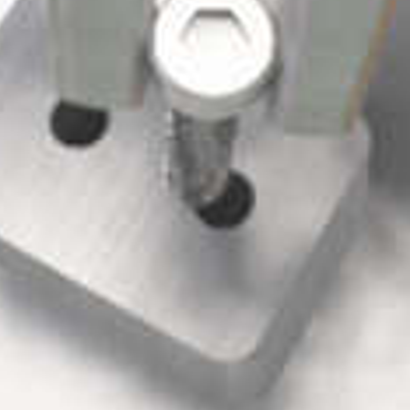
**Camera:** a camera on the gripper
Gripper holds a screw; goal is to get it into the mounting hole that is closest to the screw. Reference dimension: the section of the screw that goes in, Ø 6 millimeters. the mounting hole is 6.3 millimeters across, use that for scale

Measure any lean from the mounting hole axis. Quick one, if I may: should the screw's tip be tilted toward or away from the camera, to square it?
Toward
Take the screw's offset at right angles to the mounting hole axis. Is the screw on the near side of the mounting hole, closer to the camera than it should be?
No
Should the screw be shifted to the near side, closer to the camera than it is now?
Yes
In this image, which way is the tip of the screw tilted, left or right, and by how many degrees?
Left, 6 degrees
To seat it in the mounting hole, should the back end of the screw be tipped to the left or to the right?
left
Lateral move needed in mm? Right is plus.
2 mm
